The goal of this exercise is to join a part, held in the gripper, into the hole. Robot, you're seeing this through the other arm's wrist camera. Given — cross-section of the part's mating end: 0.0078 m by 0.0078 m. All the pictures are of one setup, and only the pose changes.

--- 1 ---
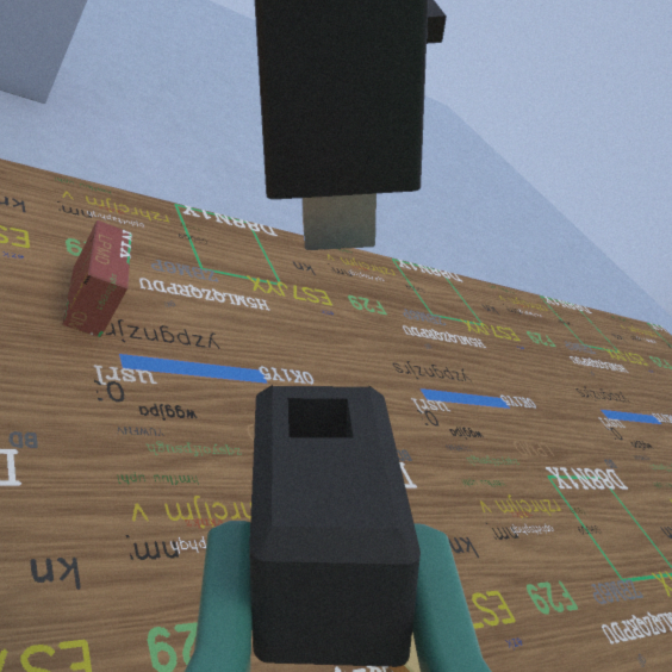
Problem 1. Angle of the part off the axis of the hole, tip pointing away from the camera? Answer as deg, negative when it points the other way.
9

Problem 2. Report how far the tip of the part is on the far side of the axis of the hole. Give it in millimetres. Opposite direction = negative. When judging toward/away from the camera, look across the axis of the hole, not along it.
0.3

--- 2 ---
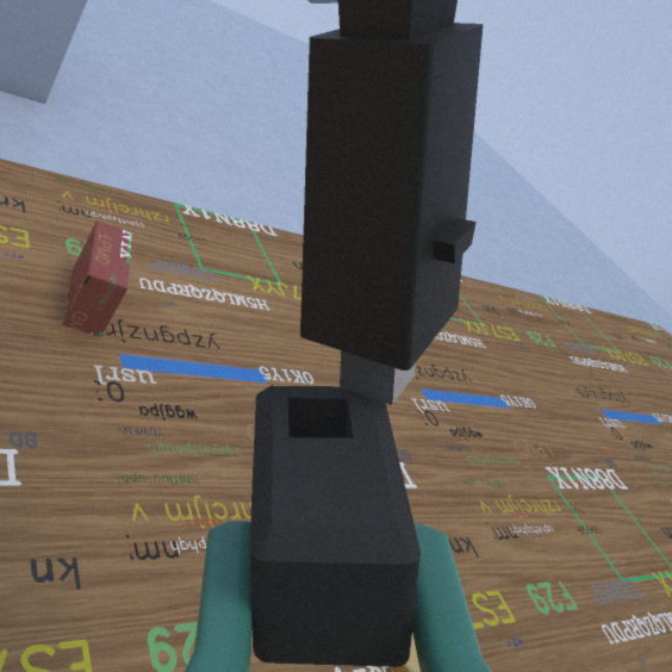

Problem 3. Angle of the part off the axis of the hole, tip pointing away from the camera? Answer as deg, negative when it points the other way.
0

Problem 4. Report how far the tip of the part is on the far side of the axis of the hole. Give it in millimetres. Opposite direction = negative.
8.1

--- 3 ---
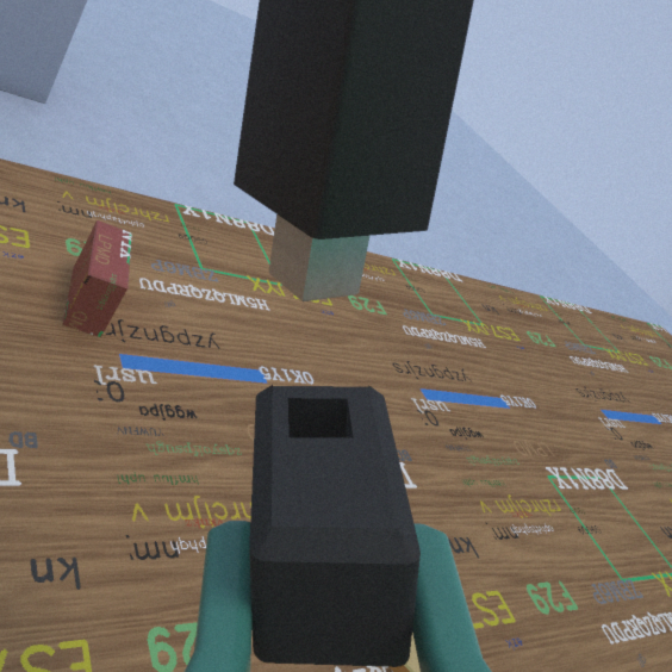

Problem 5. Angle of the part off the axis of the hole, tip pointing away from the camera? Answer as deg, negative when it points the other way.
-4

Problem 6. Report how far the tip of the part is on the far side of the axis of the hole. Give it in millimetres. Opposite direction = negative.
-0.8

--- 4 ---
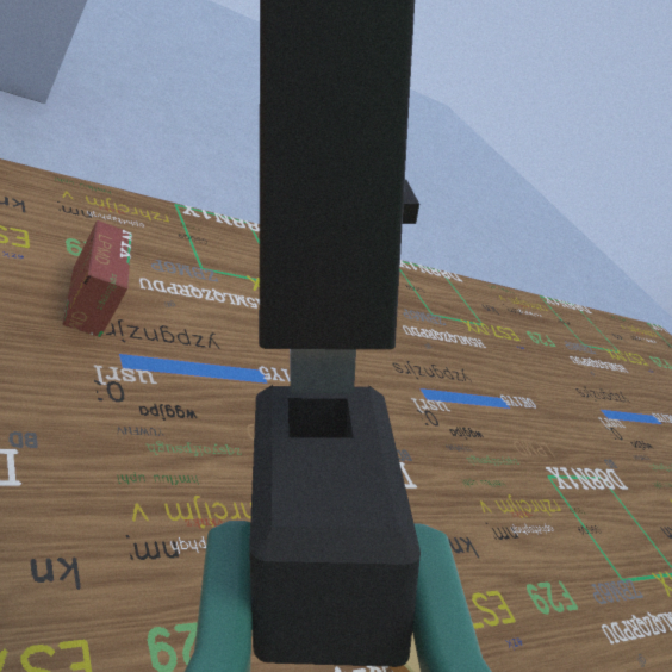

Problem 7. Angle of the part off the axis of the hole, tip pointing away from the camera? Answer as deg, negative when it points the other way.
0

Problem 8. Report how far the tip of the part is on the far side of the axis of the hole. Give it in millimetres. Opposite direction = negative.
0.1
